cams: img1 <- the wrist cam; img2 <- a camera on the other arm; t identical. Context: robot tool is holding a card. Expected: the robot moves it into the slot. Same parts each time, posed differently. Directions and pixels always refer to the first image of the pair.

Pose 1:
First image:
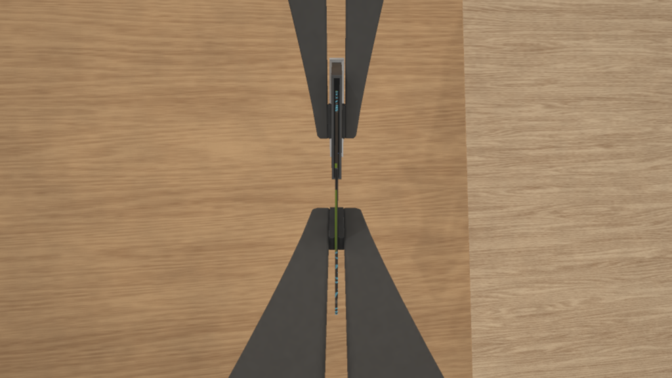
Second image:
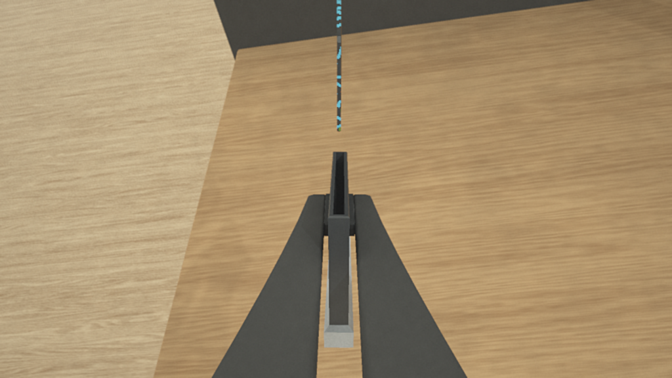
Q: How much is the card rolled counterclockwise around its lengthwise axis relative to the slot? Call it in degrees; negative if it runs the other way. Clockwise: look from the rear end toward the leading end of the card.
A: 0
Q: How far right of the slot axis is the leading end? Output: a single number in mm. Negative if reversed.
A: 0
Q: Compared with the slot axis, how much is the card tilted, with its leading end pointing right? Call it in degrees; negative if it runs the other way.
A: 0
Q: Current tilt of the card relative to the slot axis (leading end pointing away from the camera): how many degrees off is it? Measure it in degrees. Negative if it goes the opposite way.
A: 0
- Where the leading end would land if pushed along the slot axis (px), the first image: (336, 130)
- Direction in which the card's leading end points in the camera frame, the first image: [-0.01, -0.47, 0.88]

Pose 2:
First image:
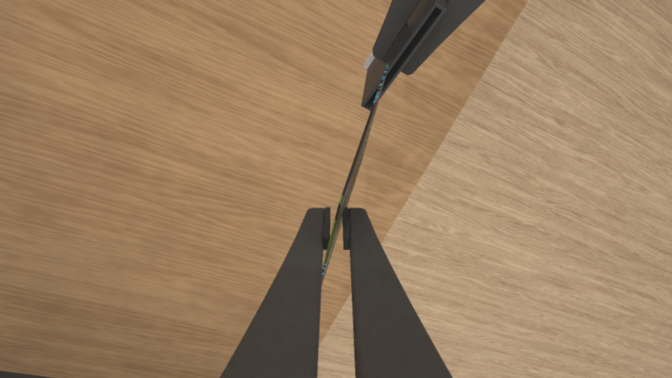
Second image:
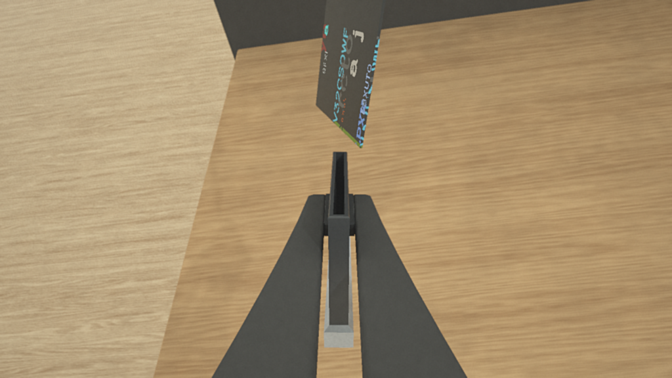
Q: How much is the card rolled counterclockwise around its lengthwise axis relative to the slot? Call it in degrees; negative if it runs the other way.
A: 18
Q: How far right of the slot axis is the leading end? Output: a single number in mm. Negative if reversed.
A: -9
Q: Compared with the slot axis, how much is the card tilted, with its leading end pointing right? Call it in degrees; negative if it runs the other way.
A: 6
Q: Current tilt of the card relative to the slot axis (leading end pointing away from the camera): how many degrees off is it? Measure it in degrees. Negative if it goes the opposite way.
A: 5
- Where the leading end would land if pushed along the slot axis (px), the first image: (375, 102)
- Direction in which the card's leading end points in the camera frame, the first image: [0.23, -0.66, 0.72]

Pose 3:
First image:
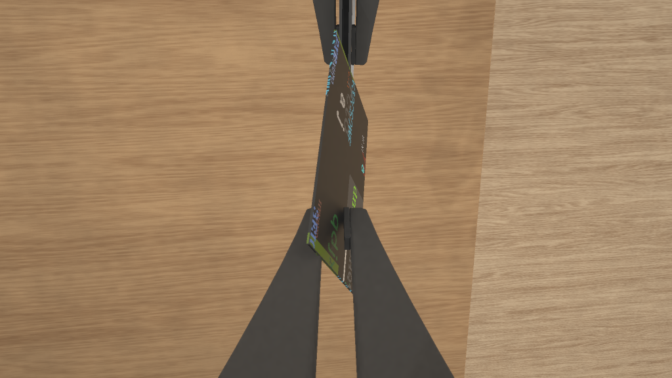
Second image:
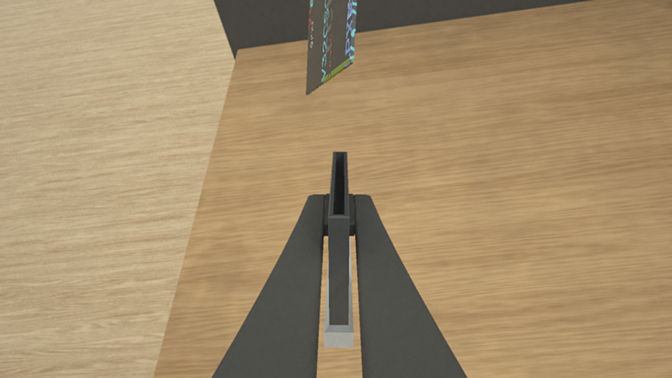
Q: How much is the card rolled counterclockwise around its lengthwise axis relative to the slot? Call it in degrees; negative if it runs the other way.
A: 15
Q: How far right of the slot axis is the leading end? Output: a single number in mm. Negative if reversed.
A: 4
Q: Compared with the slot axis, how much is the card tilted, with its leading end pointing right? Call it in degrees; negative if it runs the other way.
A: 2
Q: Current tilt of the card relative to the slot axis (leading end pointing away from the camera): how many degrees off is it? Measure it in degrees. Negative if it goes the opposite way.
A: -18
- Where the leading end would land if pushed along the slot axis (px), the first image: (354, 50)
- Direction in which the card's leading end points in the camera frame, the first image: [0.08, -0.87, 0.48]

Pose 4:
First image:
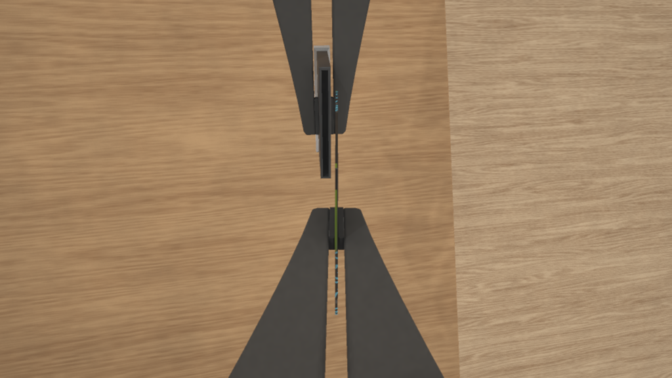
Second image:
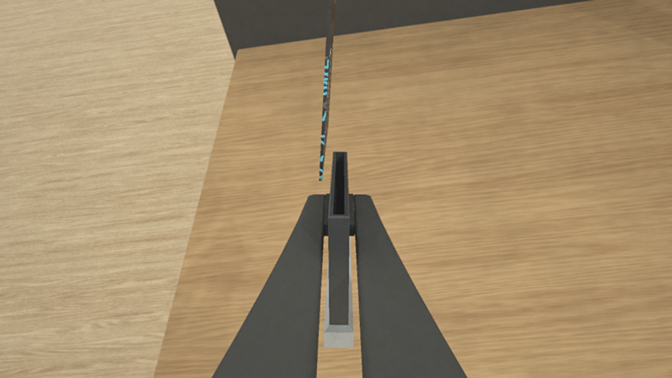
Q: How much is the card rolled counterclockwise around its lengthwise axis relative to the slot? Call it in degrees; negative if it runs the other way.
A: 0
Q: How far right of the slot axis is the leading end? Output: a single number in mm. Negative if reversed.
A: 4
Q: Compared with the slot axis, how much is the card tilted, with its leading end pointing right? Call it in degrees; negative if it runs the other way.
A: 3
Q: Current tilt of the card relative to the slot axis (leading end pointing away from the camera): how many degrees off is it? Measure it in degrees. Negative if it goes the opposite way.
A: 3
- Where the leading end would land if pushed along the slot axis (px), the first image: (335, 139)
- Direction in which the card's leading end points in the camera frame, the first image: [-0.01, -0.47, 0.88]

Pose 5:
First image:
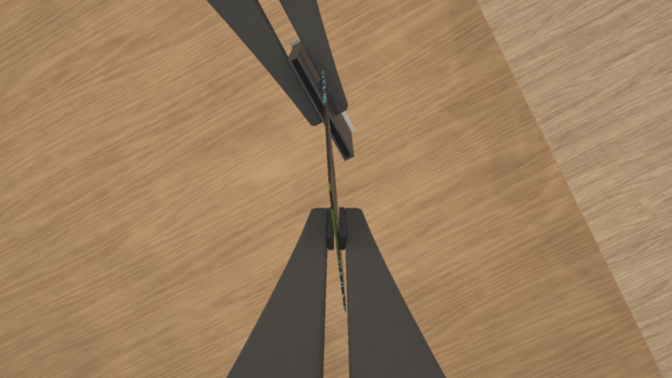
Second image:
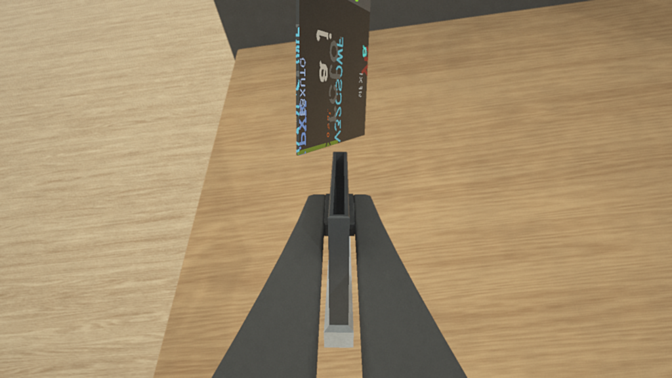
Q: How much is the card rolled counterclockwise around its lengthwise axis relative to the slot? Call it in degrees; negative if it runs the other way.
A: -22
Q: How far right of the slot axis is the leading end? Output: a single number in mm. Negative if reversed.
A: 3
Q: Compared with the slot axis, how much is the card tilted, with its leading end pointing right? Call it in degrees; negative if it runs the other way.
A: -3
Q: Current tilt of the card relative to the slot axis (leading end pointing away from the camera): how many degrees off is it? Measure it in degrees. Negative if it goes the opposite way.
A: -7
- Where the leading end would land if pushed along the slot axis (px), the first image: (329, 118)
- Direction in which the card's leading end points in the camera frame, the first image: [-0.06, -0.61, 0.79]
